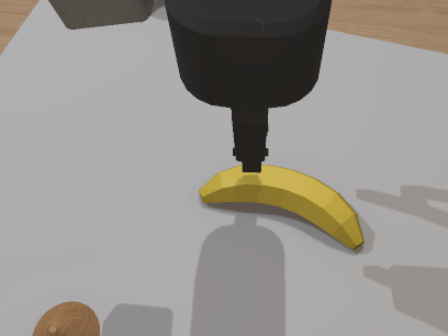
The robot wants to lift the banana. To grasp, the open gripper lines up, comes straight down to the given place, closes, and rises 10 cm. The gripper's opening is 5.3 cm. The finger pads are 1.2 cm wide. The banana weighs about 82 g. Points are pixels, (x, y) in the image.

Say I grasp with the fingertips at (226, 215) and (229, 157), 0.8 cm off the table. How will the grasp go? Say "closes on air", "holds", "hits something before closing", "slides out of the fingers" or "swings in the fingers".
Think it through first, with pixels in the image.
Way in: clear.
The fingers overlap it by 2.0 cm from their tips.
Width at the pads: 3.1 cm
Once gripped, the pads press on it about 10° from head-on.
Weight: about 82 g
Center of mass: (285, 194), 5.0 cm horizontally from the middle of where it's gripped
The pads can hold that.
Answer: holds
